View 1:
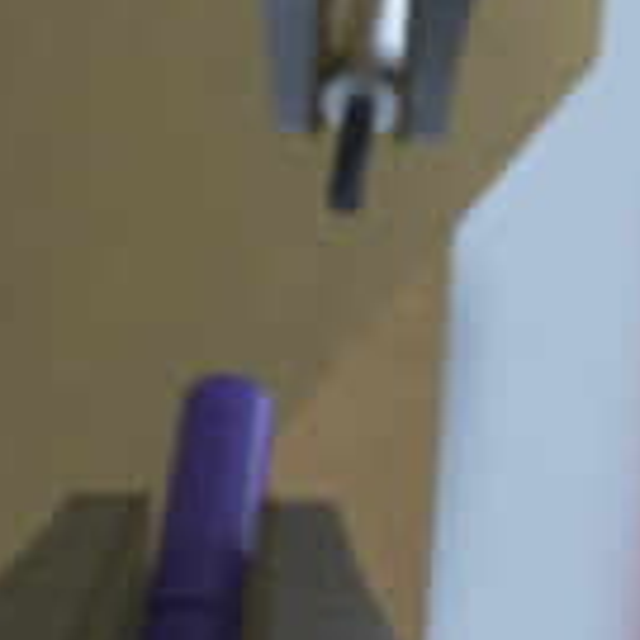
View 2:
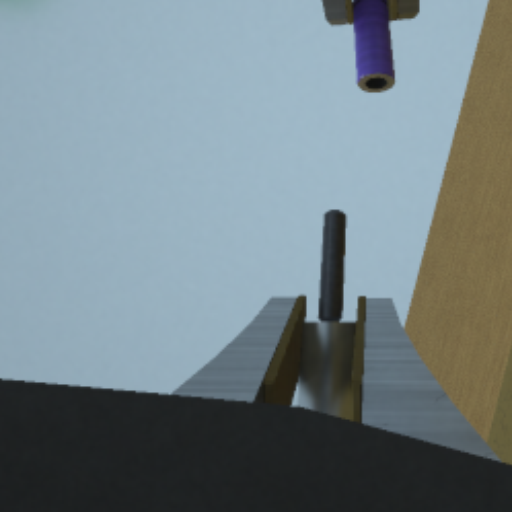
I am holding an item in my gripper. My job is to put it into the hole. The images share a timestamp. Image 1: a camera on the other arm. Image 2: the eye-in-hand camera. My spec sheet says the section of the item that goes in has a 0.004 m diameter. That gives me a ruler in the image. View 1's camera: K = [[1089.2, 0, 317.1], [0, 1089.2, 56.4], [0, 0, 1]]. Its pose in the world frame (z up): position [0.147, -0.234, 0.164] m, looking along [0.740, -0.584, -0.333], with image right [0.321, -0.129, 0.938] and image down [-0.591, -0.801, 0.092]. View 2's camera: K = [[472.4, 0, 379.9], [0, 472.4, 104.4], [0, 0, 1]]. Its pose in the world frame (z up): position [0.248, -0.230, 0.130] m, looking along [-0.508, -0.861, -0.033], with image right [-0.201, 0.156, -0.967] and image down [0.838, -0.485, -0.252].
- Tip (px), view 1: [344, 204]
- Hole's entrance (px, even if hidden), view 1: [228, 402]
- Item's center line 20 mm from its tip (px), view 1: [361, 95]
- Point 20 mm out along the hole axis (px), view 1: [252, 233]
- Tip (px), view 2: [335, 211]
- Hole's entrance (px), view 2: [376, 83]
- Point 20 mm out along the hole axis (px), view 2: [383, 176]
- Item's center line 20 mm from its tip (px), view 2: [329, 335]
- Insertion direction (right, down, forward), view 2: [-0.07, -0.87, 0.48]
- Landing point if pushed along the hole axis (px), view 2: [332, 88]
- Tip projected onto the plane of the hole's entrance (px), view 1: [334, 415]
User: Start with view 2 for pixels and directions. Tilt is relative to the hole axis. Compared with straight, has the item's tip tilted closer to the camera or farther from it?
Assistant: Closer to the camera.
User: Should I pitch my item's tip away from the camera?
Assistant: Yes.
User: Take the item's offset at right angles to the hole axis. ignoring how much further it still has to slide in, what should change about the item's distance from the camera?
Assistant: make it closer
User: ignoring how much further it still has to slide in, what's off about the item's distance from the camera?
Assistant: it's too far
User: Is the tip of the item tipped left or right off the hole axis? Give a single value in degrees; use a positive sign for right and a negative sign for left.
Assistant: 4
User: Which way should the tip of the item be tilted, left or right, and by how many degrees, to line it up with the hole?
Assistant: Left, 4 degrees
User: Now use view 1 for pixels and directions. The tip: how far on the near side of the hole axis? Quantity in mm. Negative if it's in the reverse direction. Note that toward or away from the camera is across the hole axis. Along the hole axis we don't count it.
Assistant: -0.6
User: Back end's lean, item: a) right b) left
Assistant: a
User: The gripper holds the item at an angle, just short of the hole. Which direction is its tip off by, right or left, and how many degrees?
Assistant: Left, 5 degrees
